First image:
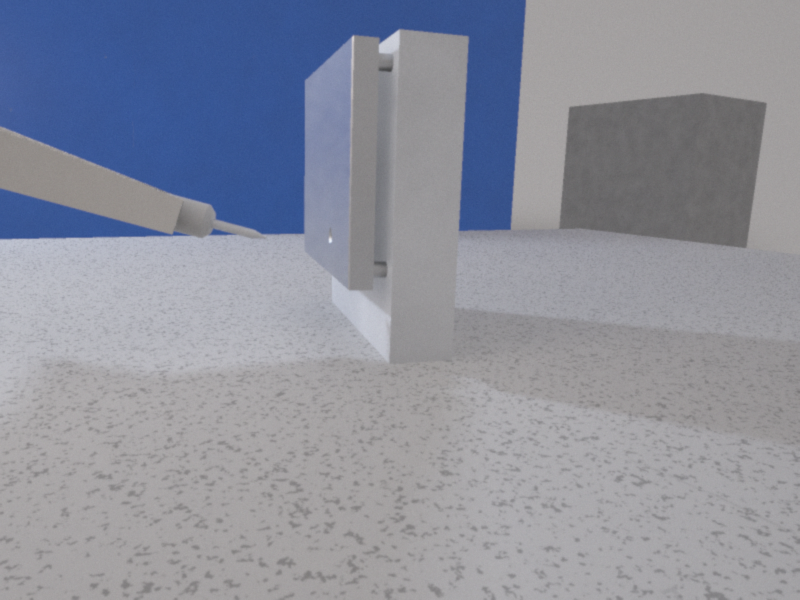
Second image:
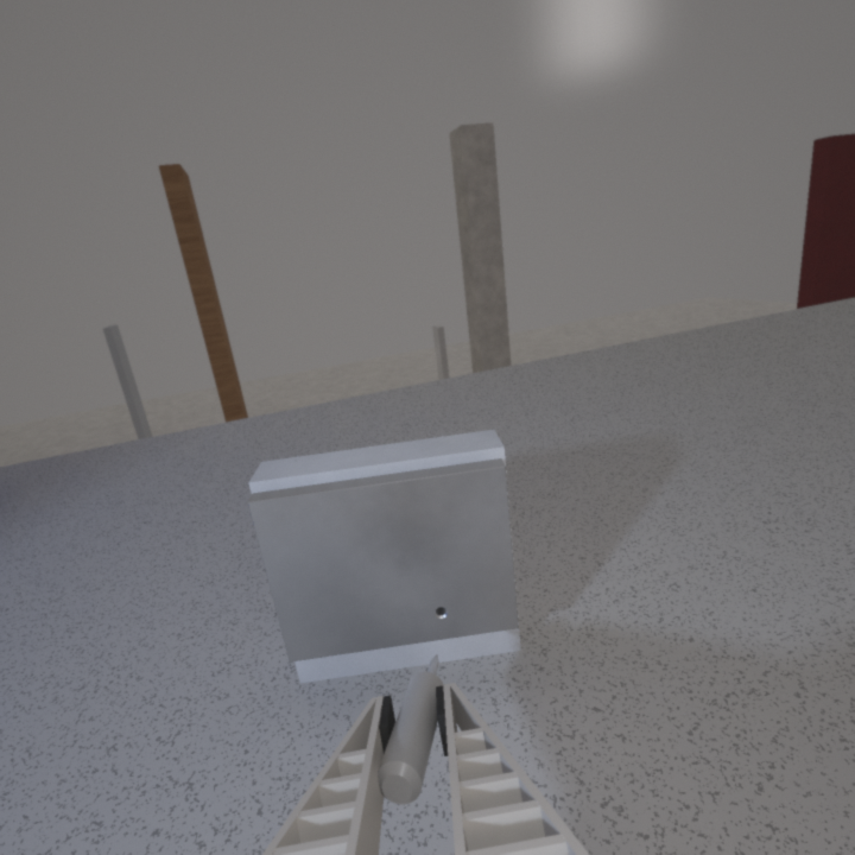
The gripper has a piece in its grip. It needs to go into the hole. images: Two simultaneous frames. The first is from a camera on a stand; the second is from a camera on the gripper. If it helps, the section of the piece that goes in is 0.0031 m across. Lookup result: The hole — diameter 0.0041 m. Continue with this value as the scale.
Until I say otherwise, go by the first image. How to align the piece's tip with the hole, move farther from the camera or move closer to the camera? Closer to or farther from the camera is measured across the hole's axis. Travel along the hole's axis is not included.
closer

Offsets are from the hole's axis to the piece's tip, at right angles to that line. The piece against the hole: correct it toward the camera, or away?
toward the camera

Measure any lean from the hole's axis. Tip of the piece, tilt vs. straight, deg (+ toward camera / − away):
11°

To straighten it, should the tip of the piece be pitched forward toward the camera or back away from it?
The tip should be pitched back away from the camera.

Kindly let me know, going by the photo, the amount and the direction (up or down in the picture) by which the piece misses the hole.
Down, 0.8 mm

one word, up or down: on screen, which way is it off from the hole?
down

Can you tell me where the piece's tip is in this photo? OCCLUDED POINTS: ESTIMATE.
(266, 237)

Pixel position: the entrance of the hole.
(330, 235)

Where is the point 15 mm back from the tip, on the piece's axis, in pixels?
(222, 226)

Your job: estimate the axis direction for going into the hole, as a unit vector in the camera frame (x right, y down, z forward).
[0.96, -0.02, 0.28]

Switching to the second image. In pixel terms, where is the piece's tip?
(436, 655)

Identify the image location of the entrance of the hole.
(441, 612)

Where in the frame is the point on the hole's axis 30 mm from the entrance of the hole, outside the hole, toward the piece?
(448, 669)

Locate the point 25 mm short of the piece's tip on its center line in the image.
(424, 697)

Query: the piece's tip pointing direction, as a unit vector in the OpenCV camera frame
[0.18, -0.10, 0.98]

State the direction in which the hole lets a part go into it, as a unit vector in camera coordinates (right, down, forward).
[-0.06, -0.32, 0.95]

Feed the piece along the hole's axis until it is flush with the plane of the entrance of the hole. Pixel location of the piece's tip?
(432, 616)

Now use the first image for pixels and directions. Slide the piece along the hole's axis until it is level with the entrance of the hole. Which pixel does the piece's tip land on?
(328, 238)

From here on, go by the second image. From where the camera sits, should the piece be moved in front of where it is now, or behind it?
in front
